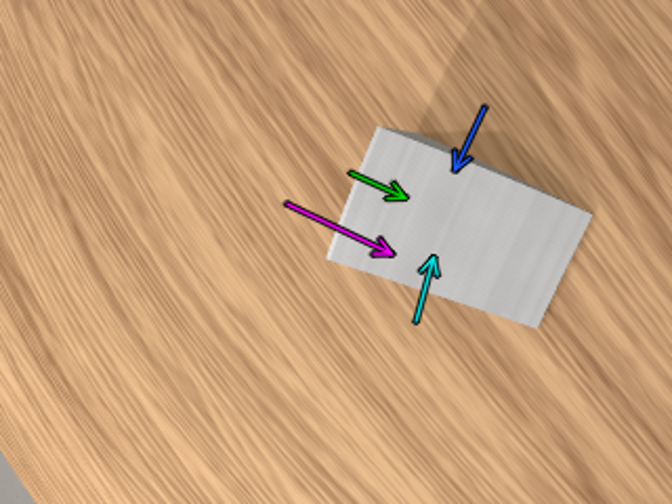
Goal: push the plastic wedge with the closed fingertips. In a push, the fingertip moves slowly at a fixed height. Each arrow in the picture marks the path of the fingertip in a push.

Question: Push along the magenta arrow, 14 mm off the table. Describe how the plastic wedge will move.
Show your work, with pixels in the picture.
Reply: The push goes from (286, 203) to (391, 253).
In the picture, it goes mostly right.
The center of mass is at (440, 219).
The push's line passes below the center of mass.
Pushing right, below the center of mass, turns it counterclockwise.
Answer: It slides, and turns counterclockwise by about 30° (seen from above).
